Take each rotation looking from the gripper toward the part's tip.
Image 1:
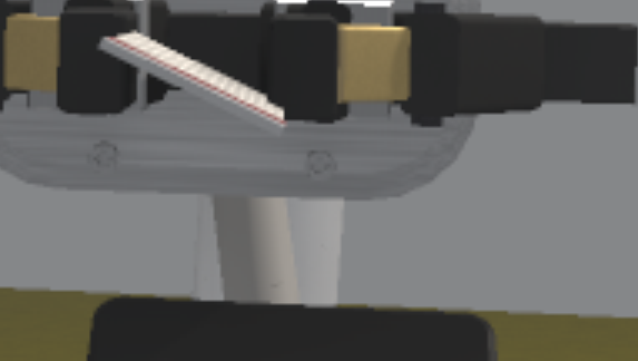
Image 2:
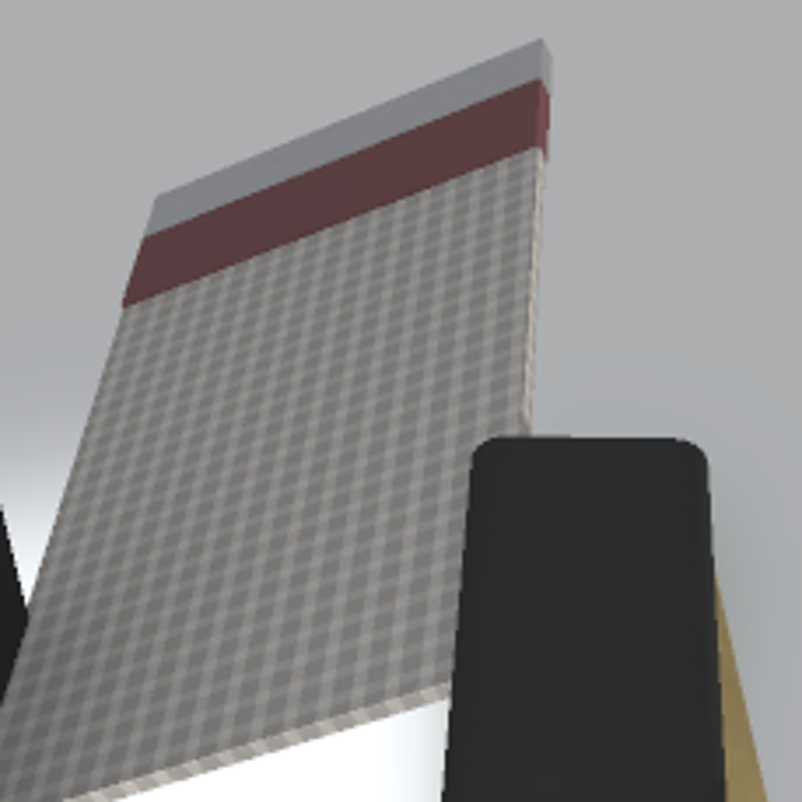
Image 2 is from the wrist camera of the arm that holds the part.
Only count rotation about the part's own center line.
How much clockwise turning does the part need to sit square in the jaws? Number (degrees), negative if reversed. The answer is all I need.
24
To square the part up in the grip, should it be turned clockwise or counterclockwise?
Clockwise
